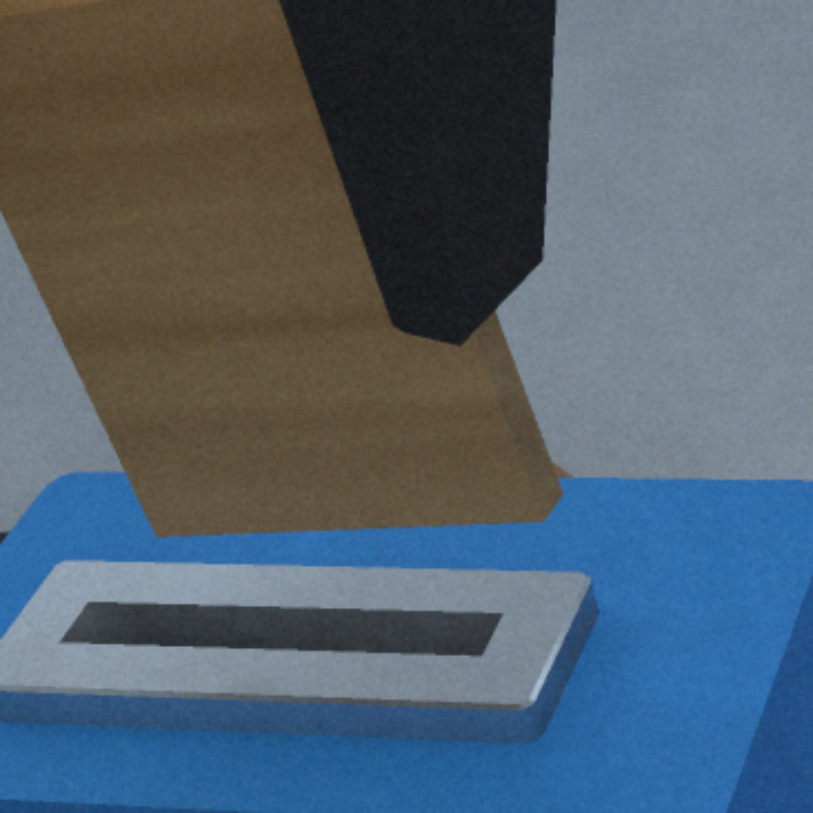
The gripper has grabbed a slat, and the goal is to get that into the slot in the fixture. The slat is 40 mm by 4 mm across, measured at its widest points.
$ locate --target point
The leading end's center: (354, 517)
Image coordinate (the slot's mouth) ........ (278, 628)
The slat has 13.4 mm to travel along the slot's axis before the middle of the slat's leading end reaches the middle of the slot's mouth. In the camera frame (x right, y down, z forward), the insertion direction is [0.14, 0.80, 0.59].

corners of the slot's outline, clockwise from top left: (88, 601), (503, 613), (482, 656), (59, 642)
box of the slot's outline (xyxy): [59, 601, 503, 656]

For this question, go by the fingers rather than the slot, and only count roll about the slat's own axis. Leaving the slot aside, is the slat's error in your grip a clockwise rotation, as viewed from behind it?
No

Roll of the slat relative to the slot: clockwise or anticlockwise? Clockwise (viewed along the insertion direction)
clockwise

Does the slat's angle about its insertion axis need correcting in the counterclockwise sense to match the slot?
Yes.
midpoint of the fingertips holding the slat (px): (215, 249)

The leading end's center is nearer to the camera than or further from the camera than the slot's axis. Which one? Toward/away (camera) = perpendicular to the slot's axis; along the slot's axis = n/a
nearer
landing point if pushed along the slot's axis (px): (391, 637)
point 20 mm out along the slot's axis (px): (216, 448)
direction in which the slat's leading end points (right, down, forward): [0.26, 0.82, 0.51]

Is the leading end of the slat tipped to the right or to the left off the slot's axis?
right

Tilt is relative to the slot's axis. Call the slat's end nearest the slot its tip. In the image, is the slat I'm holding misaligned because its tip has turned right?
Yes
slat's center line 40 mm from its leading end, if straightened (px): (225, 103)

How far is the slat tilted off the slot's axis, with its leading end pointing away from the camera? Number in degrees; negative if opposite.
-6

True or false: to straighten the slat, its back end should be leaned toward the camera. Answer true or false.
true
